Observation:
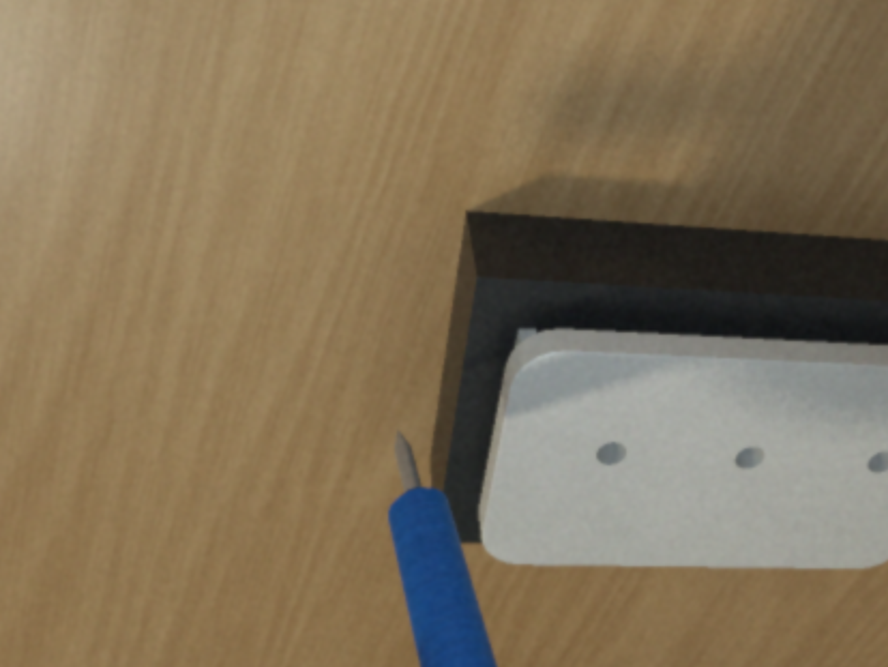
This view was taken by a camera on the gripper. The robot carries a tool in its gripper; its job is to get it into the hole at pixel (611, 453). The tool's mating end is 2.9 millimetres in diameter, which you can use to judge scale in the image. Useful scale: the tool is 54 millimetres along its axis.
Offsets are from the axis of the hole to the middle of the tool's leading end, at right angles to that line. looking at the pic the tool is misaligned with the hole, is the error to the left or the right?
to the left
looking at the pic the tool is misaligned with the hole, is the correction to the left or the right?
to the right
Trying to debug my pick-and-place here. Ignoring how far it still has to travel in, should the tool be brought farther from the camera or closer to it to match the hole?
Farther
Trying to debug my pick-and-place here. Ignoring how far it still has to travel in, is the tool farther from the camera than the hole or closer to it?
Closer
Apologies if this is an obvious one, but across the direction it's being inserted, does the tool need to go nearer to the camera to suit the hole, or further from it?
further
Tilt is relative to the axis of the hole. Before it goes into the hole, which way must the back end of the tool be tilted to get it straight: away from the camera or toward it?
The back end must be tilted 2° toward the camera.
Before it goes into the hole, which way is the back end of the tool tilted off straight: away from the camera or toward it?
The back end is tilted 2° away from the camera.
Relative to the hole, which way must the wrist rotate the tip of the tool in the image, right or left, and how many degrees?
Right, 10 degrees
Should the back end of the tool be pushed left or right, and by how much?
Left, 10°
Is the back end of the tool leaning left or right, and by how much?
Right, 10°
